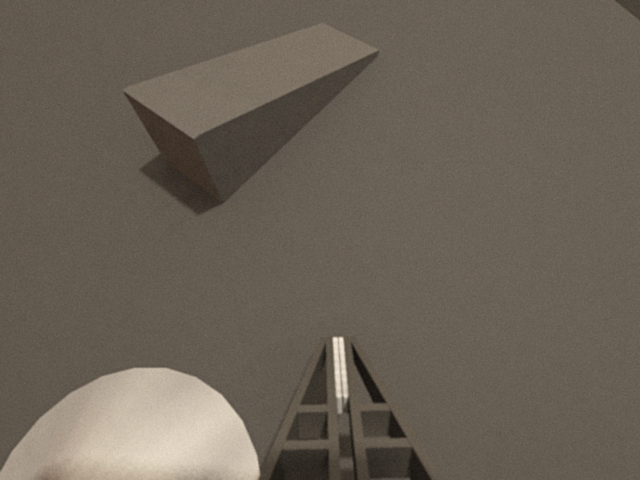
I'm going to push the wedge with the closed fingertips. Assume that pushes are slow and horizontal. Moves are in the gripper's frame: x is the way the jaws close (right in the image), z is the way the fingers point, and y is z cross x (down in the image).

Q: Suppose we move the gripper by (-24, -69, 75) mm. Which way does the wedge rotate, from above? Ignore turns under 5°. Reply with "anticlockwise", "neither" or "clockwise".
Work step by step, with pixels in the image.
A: The push goes from (338, 344) to (266, 84).
In the image, it goes mostly up.
The center of mass is at (252, 102). Projected to the push's height, it's at (253, 107).
The push's line passes right of the center of mass.
Pushing up, right of the center of mass, turns it counterclockwise.
Answer: anticlockwise
